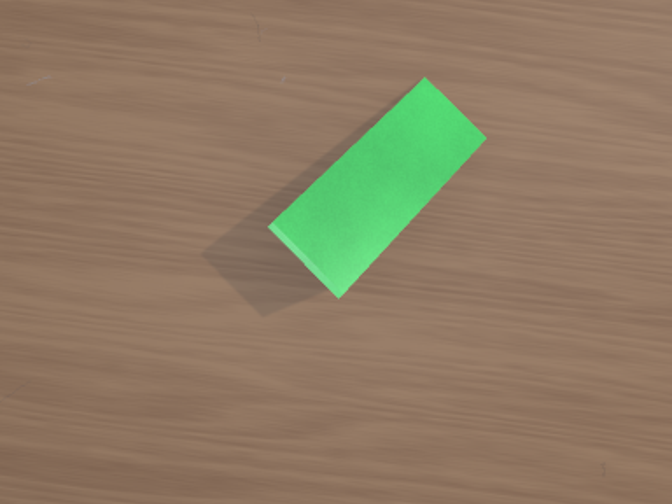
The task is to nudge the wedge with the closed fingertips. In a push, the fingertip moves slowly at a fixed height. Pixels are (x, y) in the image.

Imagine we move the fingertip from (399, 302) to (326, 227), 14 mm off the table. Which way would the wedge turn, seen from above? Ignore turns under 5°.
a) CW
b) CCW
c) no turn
a
